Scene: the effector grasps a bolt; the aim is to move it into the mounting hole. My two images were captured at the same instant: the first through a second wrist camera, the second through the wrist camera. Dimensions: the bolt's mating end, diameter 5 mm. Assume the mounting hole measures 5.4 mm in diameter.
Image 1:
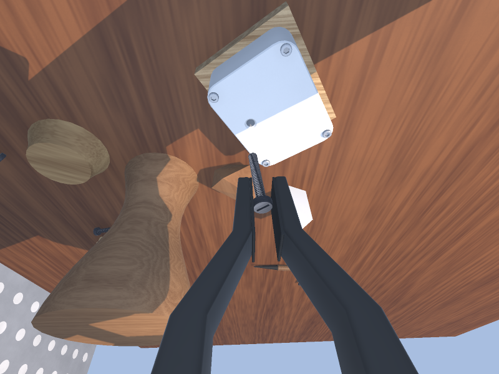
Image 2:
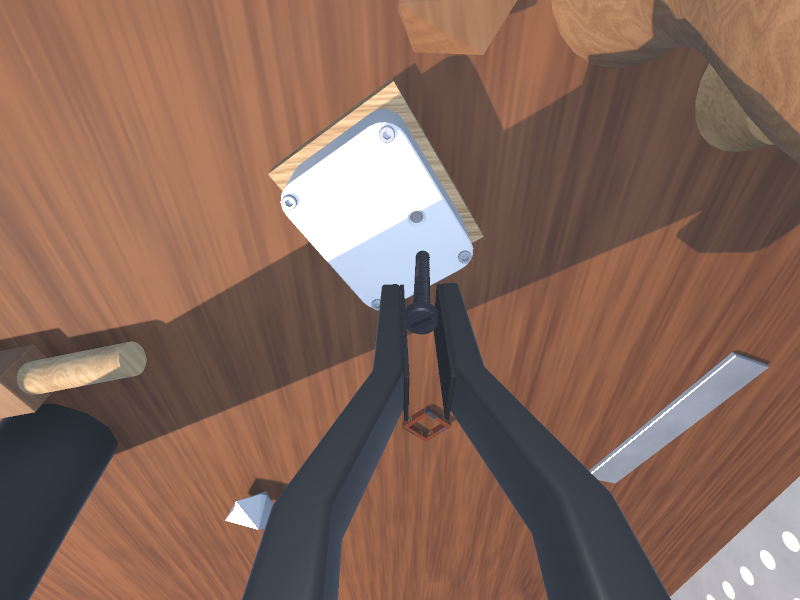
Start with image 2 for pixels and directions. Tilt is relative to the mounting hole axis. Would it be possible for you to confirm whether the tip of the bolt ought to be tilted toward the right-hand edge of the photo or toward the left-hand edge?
It ought to be tilted toward the left-hand edge.
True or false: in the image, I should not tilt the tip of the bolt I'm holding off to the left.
False
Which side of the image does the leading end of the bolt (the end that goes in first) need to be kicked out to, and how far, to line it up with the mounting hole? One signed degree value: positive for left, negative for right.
5°
